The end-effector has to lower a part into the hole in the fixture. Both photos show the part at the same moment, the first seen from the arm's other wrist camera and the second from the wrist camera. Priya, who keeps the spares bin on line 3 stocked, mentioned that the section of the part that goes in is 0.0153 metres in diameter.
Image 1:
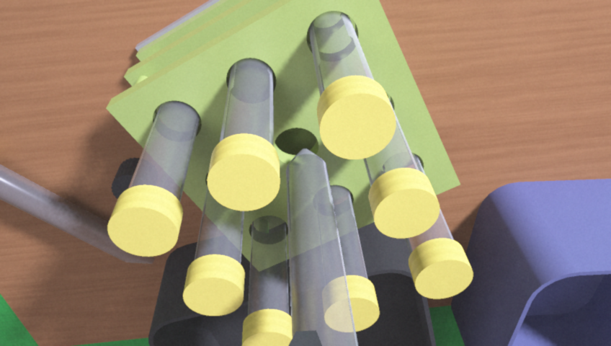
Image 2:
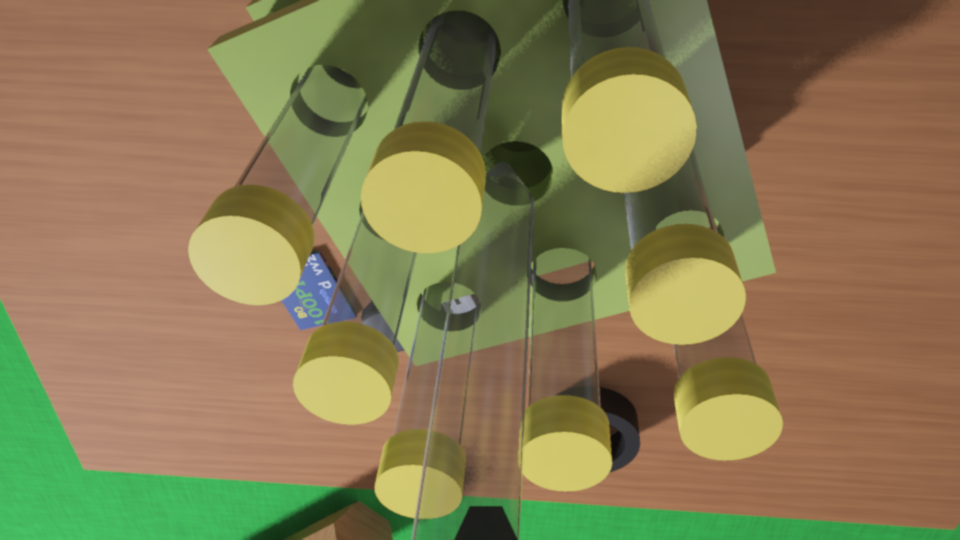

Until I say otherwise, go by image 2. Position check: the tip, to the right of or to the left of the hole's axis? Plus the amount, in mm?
3.2 mm left
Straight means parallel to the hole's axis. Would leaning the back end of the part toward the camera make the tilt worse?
No
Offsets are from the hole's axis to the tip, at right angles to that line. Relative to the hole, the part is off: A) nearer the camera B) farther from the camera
A
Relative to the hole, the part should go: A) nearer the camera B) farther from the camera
B
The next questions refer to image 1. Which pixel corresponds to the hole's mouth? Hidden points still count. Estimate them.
[296, 147]
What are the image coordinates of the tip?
[304, 152]
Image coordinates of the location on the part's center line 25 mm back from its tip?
[308, 189]
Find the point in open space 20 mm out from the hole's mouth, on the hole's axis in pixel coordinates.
[298, 177]
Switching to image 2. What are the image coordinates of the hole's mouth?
[515, 174]
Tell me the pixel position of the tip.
[502, 168]
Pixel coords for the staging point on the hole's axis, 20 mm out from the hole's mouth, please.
[512, 222]
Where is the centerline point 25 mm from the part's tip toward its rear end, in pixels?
[495, 237]
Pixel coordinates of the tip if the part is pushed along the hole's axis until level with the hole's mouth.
[503, 165]
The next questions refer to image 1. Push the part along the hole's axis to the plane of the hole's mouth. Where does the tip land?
[304, 150]
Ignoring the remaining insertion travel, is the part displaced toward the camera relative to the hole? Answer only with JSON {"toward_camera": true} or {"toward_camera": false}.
{"toward_camera": false}
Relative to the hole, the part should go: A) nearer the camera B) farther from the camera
A
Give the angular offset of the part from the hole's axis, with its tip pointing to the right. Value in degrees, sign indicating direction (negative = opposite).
0
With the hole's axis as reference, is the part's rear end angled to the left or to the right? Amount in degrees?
0 degrees
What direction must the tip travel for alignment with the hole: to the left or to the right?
left
